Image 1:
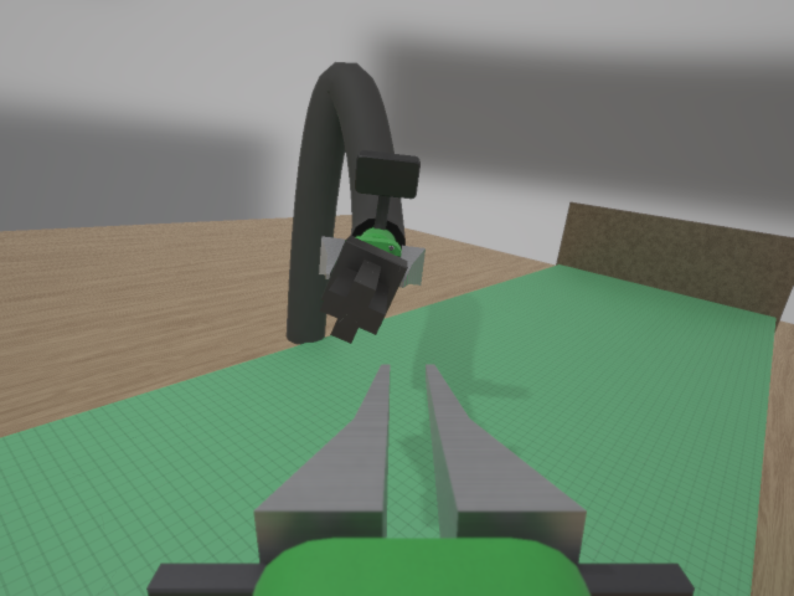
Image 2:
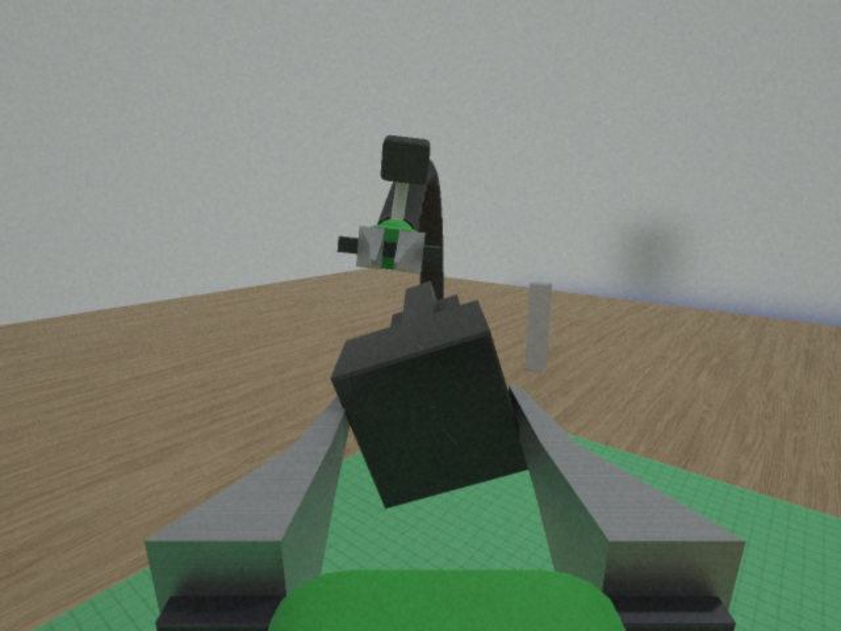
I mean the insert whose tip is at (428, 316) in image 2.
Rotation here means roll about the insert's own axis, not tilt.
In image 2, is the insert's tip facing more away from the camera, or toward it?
away
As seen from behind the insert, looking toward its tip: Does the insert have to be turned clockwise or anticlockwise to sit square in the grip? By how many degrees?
clockwise, 18°
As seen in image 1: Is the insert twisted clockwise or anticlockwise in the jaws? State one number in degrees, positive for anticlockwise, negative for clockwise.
-18
